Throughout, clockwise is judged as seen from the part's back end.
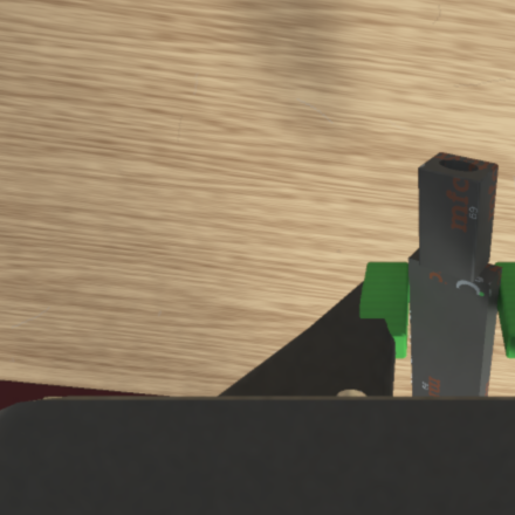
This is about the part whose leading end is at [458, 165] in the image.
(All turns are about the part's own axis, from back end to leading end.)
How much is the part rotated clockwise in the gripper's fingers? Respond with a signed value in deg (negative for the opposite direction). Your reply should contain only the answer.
-29
